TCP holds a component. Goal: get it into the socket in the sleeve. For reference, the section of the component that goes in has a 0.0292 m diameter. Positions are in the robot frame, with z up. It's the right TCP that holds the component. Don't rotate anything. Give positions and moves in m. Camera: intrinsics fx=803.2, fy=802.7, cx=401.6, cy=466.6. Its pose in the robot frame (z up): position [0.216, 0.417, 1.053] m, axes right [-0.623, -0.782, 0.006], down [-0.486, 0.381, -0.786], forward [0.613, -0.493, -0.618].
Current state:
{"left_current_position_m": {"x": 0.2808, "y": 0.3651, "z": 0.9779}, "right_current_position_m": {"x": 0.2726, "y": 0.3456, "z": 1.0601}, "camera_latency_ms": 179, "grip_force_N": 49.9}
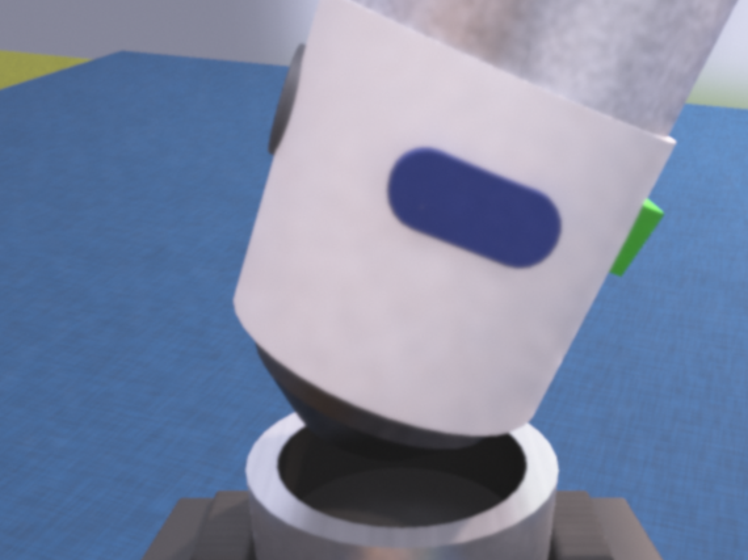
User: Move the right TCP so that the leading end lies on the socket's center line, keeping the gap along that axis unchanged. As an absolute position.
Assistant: {"x": 0.2677, "y": 0.3429, "z": 1.0604}
